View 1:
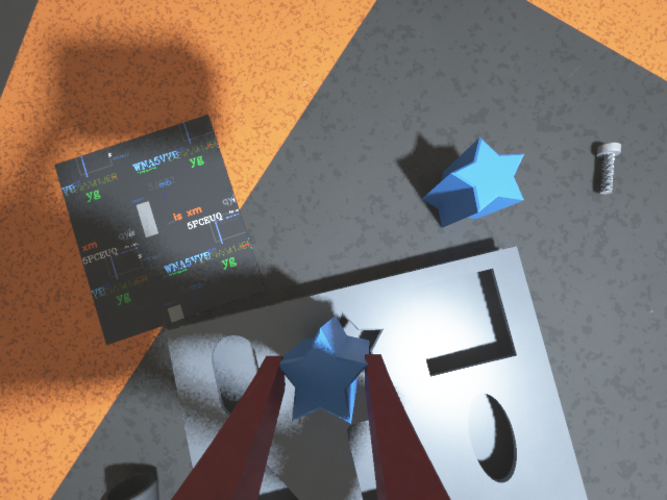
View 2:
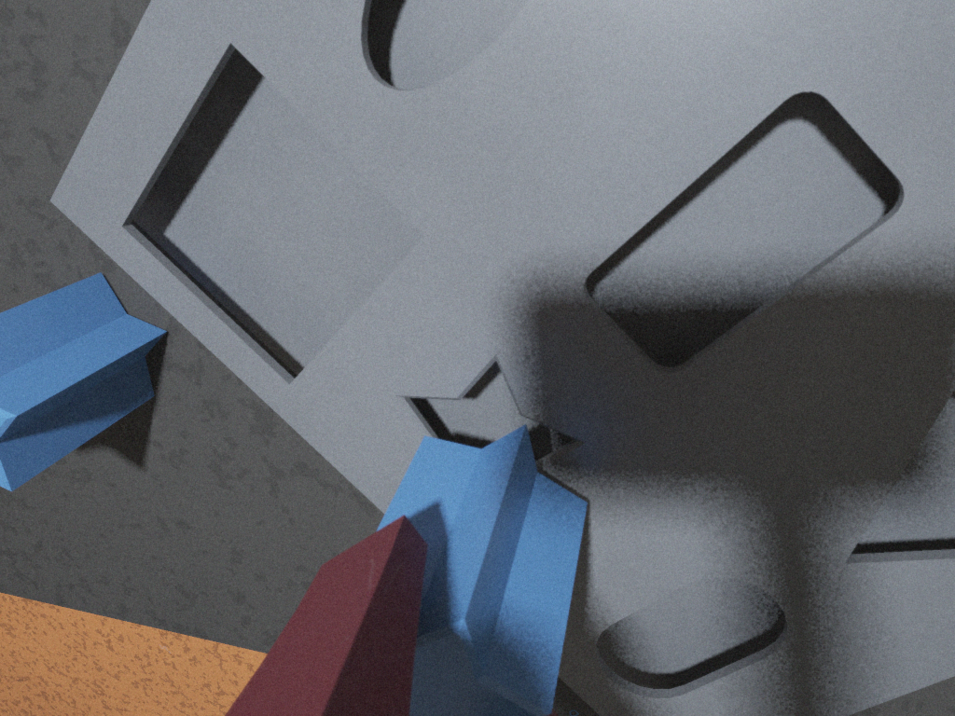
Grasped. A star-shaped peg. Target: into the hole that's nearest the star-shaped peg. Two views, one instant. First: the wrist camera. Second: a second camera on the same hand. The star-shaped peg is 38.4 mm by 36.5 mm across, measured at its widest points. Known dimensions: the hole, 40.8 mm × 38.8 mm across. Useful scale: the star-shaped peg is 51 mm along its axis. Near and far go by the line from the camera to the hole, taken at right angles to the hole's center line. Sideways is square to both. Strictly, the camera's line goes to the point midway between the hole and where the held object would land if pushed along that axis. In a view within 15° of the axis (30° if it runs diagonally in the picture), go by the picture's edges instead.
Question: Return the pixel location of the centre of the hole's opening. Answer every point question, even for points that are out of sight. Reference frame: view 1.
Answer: x=350, y=349

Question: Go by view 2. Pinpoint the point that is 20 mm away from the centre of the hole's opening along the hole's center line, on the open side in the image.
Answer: x=456, y=496

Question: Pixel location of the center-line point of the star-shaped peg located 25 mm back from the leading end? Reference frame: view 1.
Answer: x=329, y=362

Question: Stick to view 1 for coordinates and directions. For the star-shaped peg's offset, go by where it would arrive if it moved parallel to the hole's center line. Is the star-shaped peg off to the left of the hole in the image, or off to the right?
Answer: It's off to the left.

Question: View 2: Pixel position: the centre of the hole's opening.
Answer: x=483, y=445

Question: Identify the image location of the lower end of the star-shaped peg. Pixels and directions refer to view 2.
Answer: x=497, y=484

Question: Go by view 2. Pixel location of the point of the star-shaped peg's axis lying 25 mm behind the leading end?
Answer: x=469, y=570

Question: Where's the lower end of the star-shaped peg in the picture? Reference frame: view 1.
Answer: x=336, y=351

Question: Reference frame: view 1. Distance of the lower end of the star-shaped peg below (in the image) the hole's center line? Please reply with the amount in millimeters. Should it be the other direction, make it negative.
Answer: -0.2

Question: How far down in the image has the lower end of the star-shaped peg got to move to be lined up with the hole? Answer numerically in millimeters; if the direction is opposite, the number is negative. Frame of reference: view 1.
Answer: 0.2

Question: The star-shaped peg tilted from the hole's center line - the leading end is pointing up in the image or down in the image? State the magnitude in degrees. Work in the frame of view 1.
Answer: down, 2 deg

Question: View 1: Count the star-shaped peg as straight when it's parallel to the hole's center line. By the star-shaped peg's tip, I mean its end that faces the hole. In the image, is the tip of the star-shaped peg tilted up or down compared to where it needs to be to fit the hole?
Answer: down

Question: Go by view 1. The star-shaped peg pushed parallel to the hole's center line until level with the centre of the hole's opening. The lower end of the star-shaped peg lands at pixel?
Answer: x=336, y=349

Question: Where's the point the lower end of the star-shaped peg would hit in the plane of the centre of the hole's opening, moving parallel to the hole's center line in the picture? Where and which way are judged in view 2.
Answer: x=502, y=474

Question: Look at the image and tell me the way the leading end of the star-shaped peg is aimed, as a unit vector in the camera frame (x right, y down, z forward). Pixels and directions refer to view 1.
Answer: [0.12, 0.10, 0.99]

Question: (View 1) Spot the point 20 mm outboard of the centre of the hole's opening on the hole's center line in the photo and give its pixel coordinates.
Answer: x=352, y=359

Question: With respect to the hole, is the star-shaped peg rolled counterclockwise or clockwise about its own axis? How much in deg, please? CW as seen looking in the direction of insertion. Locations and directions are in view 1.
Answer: clockwise, 13 deg

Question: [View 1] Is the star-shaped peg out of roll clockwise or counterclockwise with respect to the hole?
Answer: clockwise
